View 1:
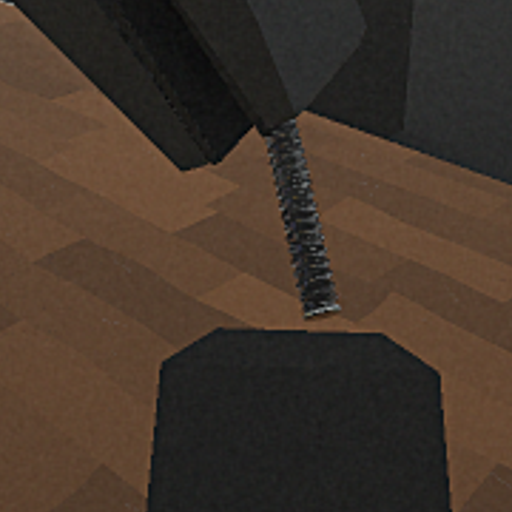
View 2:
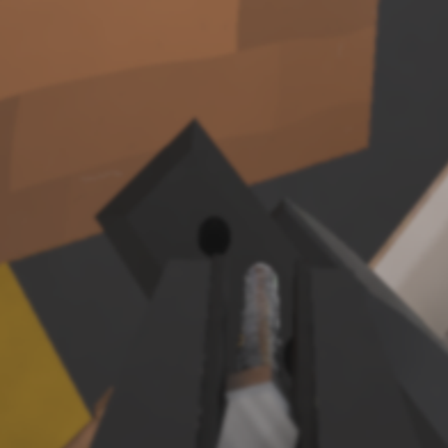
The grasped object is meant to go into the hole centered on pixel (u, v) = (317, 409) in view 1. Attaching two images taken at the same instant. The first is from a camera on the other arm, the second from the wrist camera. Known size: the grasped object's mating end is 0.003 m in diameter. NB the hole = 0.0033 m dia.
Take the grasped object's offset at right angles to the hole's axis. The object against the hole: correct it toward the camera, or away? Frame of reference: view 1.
toward the camera

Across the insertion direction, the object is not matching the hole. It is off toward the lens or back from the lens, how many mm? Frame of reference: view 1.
Back from the lens, 6.4 mm.

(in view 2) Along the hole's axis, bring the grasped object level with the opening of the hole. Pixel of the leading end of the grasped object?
(257, 286)

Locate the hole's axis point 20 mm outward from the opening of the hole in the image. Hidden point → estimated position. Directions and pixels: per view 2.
(324, 365)

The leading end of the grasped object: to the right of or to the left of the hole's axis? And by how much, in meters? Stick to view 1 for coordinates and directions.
0.0003 m right

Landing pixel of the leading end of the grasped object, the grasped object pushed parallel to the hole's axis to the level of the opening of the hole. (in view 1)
(323, 438)

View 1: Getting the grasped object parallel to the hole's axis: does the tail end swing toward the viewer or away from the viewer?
Away

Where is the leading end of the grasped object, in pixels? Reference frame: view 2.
(260, 283)

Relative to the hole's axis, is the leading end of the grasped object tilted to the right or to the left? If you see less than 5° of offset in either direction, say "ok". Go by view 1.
Right

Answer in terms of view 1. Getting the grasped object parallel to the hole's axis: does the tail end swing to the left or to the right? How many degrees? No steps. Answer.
14° right

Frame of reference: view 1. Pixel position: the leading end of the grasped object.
(322, 316)

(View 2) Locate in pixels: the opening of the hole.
(301, 357)

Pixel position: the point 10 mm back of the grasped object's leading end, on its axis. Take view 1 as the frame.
(291, 174)

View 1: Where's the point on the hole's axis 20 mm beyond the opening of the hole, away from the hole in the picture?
(316, 110)

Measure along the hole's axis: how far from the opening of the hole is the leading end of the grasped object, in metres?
0.0075 m

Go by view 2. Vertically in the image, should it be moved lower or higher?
Lower

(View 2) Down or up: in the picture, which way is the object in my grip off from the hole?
up
